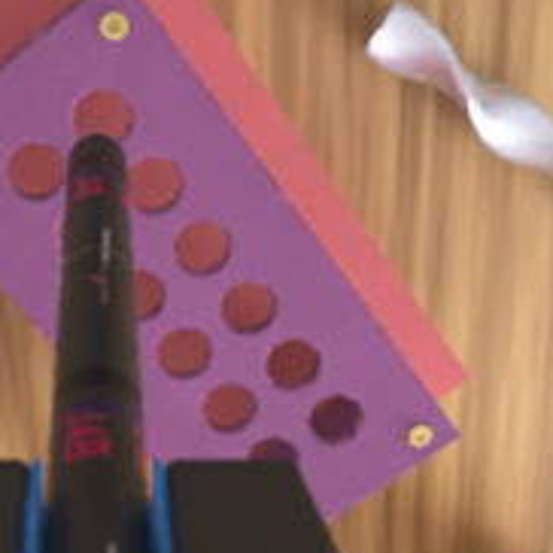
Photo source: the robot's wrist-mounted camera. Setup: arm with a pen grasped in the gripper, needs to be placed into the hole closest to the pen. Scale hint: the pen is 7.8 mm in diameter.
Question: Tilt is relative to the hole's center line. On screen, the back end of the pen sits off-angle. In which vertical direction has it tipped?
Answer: Down
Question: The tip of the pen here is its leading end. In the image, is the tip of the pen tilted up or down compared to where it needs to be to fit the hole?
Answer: up
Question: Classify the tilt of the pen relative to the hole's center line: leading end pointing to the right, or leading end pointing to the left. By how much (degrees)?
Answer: Right, 1°
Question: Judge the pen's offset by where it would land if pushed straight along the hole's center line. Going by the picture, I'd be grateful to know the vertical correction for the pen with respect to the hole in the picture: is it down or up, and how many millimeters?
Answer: Down, 1.6 mm
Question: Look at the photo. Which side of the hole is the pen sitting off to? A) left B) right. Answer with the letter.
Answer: A
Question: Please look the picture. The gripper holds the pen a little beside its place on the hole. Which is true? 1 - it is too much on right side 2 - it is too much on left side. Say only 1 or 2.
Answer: 2
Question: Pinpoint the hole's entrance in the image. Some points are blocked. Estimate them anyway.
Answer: (101, 119)
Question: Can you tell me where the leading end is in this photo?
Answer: (97, 132)
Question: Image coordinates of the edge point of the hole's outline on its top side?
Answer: (101, 89)
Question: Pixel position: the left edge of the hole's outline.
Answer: (72, 119)
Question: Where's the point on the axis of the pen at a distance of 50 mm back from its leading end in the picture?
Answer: (97, 277)
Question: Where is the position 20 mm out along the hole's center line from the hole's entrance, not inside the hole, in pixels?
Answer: (105, 151)
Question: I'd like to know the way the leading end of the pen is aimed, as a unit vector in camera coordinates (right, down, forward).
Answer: [0.00, -0.48, 0.88]
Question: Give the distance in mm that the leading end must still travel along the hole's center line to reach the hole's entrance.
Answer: Hard to tell when looking along the axis: roughly 3 to 22 mm. A side view would help.
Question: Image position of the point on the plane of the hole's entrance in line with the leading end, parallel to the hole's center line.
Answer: (95, 109)
